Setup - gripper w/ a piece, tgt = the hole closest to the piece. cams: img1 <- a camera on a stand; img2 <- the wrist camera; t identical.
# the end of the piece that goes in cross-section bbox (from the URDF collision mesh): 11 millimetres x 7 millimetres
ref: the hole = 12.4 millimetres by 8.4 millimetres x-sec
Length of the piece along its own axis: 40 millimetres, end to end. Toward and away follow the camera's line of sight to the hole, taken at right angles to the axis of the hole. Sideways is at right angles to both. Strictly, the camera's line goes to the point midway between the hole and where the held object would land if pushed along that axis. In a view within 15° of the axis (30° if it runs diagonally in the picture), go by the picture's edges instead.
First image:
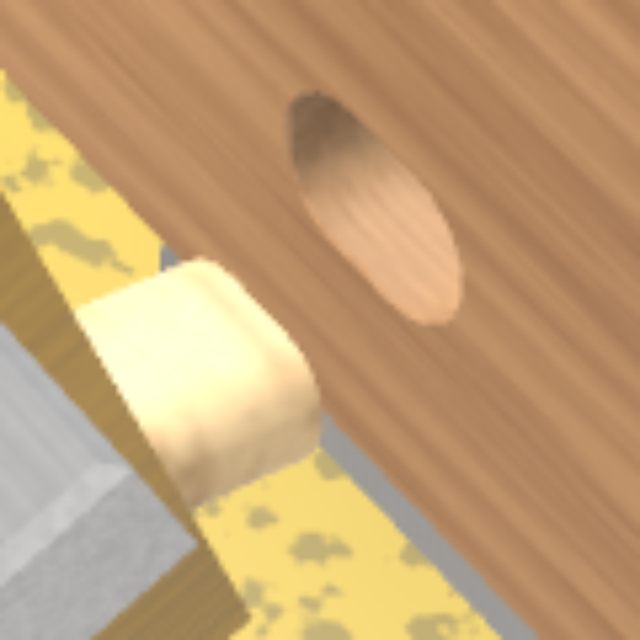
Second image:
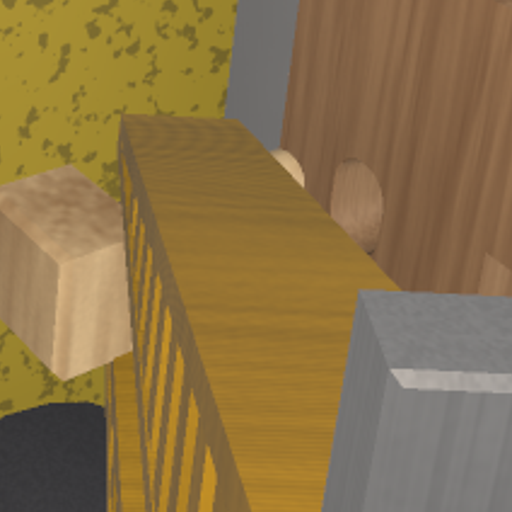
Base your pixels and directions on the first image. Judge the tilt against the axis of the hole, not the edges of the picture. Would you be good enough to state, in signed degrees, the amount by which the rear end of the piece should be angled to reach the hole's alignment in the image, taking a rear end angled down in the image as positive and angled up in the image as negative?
+4°
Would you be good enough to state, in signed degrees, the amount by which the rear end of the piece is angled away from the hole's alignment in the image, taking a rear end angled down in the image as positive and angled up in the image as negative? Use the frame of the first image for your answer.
-4°
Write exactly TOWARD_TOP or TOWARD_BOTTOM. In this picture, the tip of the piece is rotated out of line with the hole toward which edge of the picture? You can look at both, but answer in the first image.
TOWARD_BOTTOM
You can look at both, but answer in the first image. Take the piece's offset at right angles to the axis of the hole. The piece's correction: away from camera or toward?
Toward the camera.
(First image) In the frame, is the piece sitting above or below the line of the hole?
Below
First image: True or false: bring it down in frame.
False
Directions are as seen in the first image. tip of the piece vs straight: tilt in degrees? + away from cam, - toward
+5°
